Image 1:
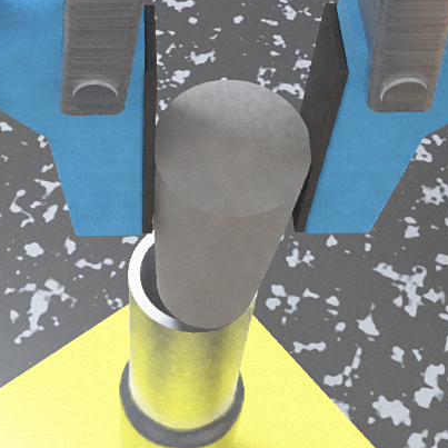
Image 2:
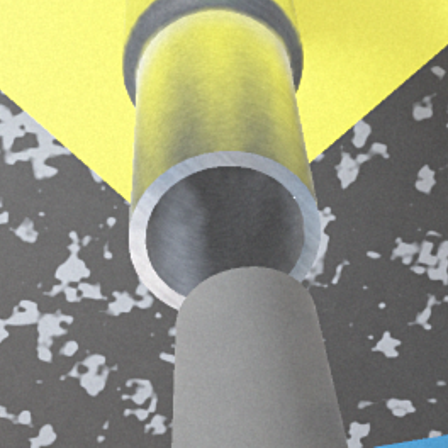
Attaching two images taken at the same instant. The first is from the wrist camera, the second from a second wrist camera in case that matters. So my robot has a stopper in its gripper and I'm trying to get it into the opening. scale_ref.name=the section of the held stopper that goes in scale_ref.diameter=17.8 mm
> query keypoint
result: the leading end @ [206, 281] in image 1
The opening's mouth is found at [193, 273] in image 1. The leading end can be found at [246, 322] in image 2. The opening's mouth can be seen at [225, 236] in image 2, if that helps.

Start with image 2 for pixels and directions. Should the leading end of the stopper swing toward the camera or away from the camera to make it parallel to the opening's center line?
Away
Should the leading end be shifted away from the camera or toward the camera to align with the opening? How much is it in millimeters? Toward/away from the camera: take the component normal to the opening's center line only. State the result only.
6 mm toward
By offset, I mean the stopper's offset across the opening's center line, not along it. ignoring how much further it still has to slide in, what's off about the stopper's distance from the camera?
it's too far
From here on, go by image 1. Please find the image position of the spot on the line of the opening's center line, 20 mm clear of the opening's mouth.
[200, 207]
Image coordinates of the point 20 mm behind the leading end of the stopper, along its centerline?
[216, 226]
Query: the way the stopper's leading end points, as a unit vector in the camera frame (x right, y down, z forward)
[-0.01, 0.44, 0.90]
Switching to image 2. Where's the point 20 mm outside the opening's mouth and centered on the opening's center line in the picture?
[232, 337]
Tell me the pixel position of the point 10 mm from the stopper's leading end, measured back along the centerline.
[252, 386]
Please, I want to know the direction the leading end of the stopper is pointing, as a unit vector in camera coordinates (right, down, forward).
[-0.16, -0.44, 0.88]
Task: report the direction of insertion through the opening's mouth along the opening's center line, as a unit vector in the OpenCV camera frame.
[-0.15, -0.33, 0.93]
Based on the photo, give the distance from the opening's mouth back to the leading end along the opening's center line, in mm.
8
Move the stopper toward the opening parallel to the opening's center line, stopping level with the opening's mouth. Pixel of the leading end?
[242, 281]
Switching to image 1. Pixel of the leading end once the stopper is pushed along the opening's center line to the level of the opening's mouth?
[203, 306]
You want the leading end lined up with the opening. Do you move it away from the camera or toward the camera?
Away
